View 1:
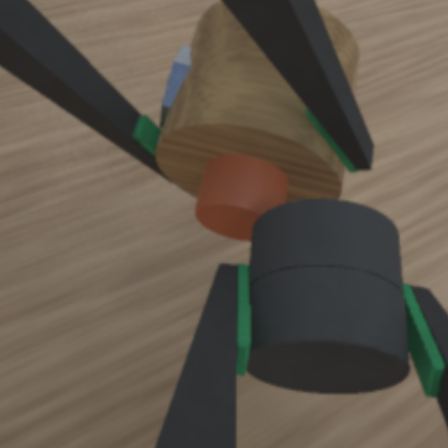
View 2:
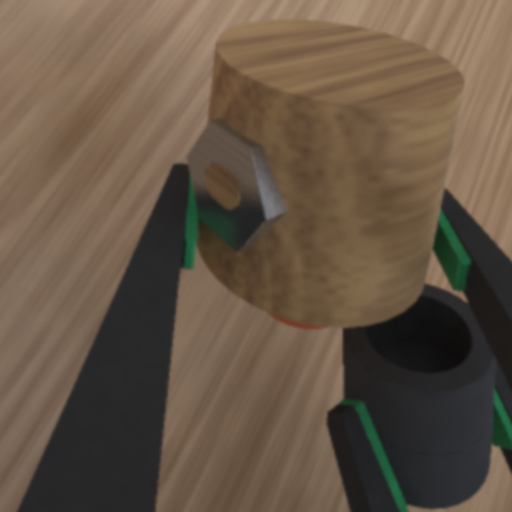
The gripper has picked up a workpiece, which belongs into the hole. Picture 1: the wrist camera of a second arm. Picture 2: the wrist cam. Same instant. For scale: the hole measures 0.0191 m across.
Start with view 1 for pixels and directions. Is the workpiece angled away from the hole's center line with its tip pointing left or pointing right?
Left
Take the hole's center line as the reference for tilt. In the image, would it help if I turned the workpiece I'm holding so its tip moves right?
Yes
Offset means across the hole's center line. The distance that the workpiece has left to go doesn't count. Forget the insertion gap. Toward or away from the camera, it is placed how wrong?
Too far away from the camera
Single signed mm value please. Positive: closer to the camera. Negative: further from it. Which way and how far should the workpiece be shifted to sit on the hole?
11.8
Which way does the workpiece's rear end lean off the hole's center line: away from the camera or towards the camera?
Towards
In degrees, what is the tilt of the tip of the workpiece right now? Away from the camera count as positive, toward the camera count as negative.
+4°
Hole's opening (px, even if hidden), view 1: (324, 234)
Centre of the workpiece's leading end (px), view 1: (235, 223)
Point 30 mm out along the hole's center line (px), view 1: (324, 106)
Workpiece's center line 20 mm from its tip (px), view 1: (255, 141)
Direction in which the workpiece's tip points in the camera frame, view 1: [-0.20, 0.79, -0.58]
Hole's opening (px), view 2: (416, 330)
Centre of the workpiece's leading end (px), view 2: (301, 293)
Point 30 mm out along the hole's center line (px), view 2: (419, 182)
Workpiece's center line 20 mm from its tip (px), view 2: (315, 196)
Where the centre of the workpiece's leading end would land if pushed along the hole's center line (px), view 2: (301, 327)
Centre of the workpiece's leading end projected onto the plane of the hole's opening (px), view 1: (232, 256)
